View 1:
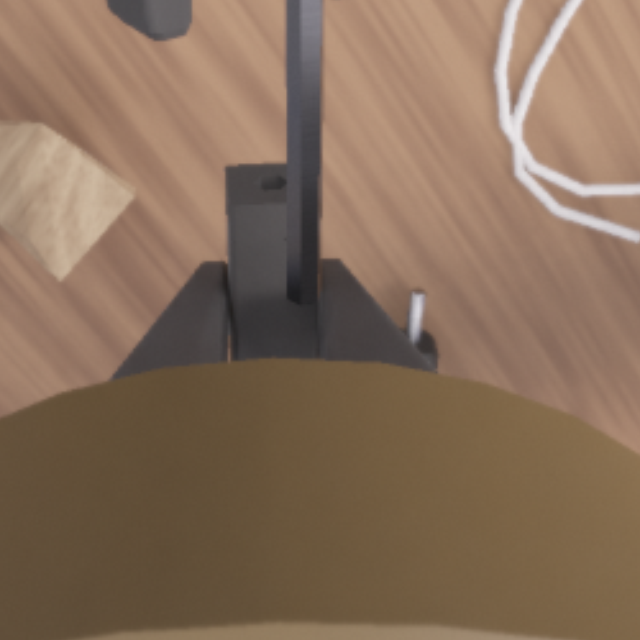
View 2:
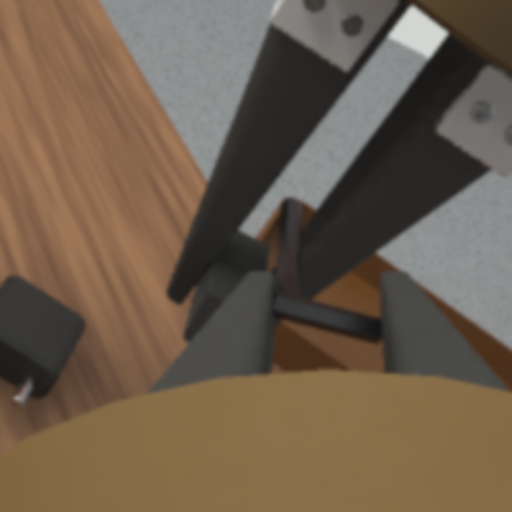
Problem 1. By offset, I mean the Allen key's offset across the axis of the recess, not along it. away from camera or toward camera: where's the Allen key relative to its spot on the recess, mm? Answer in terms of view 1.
toward camera, 31.1 mm

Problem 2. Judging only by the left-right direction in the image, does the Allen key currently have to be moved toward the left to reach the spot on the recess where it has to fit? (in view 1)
Yes
